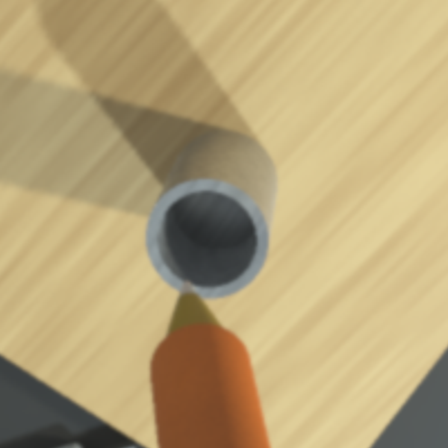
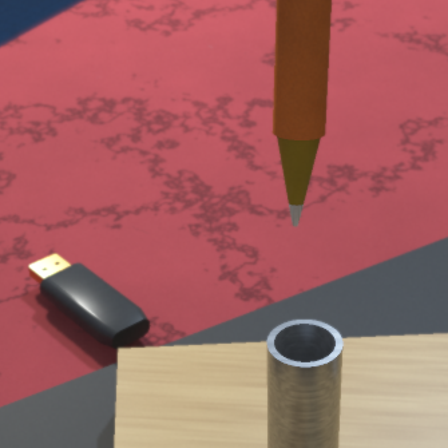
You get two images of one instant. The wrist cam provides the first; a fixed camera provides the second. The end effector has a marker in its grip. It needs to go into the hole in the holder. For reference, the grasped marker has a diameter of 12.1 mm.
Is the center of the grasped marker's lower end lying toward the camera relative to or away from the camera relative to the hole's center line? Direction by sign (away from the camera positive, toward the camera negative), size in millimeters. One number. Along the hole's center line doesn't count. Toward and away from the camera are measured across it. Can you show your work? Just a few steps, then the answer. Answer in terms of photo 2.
Photo 2: leading end at [295, 225], hole at [304, 342]
Photo 1: leading end at [186, 285], hole at [207, 239]
Let g be the gap along the axis, d the offset away from photo 2's camera, and s the offset to the right in photo 2
s ≈ -2.8 mm
In photo 2 it looks 27.4 mm out along the axis: 0.78 g + 0.63 d = 27.4
In photo 1 it looks -0.8 mm across the axis (right is positive): 0.92 d - 0.39 s = -0.8
Solving: g = 36.8 mm, d = -2.1 mm
So: -2.1
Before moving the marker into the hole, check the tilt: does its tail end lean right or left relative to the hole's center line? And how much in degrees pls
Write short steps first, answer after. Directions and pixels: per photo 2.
Leading end at [295, 225]
30 mm back along its center line: [300, 100]
If it were straight, that would be at [296, 111]
The difference has a component of 3.4 px right
At about 4.49 px/mm, that's 3.4 / 4.49 = 0.8 mm
Its tail end leans asin(0.8 / 30) = 2° that way, so its leading end points left
So: 2 deg right
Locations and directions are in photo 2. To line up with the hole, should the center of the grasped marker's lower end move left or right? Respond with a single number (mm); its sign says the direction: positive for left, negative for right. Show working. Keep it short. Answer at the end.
Leading end at [295, 225], hole at [304, 342]
Gap along the axis ≈ 36.9 mm
Pushed straight in, it lands at [293, 347]
Its miss has a component of 10.9 px left
Scale that way ≈ 3.95 px/mm
Offset = 10.9 / 3.95 = 2.8 mm
So: -2.8
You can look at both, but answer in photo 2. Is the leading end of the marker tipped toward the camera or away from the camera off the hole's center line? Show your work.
Leading end at [295, 225]
30 mm back along its center line: [300, 100]
If it were straight, that would be at [296, 111]
The difference has a component of 14.8 px away from the camera
At about 2.13 px/mm, that's 14.8 / 2.13 = 6.9 mm
Its tail end leans asin(6.9 / 30) = 13° that way, so its leading end points toward the camera
So: toward
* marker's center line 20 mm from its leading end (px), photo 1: [198, 358]
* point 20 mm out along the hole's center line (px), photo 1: [196, 275]
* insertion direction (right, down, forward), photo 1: [0.00, -0.32, 0.95]
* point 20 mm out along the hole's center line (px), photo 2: [305, 278]
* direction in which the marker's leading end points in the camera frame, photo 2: [-0.02, 0.91, 0.41]
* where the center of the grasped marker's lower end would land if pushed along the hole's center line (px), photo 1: [208, 218]
